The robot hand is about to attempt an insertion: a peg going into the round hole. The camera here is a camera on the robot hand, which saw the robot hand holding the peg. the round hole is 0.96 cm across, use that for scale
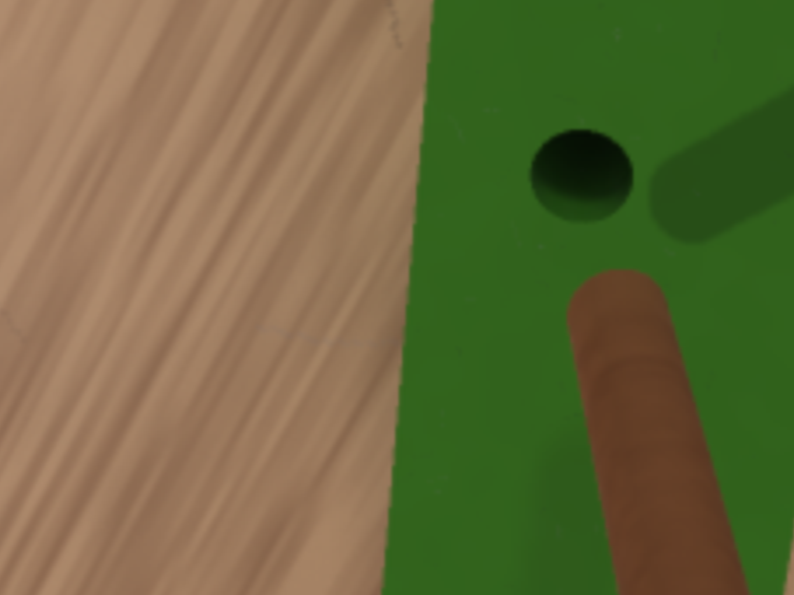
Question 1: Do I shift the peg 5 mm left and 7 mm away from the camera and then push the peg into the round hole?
Not yet. That move goes the wrong way. Swing the peg's tail end 11.0° left, pivoting on its tip. Move the peg 5 mm left and 7 mm toward the camera. Then push it straight in.
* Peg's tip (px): (617, 313)
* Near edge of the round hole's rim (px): (587, 129)
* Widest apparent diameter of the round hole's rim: 103 px
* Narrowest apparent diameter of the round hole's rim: 93 px
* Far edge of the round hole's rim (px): (575, 222)
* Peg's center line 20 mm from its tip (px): (650, 453)
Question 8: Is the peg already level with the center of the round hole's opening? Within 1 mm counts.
No
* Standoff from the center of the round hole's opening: 11 mm
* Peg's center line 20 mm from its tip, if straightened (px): (602, 447)
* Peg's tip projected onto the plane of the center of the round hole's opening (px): (623, 252)
